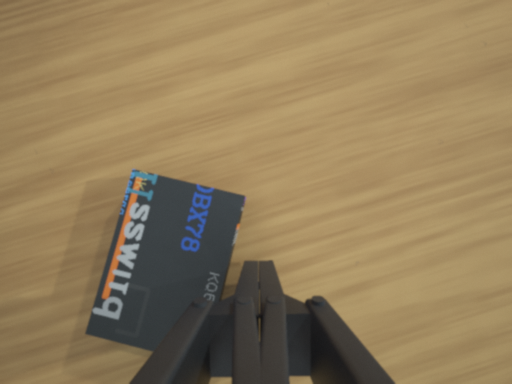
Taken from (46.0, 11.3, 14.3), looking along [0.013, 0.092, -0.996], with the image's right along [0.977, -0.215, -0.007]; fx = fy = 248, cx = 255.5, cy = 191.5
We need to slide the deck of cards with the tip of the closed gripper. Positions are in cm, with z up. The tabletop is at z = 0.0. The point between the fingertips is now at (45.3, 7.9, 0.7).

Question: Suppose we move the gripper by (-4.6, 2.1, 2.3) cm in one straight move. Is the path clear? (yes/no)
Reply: no

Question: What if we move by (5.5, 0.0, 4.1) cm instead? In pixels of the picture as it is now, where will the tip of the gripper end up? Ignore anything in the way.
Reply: (403, 277)

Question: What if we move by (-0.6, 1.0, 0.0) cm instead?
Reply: (243, 263)

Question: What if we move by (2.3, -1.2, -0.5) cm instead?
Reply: (304, 291)
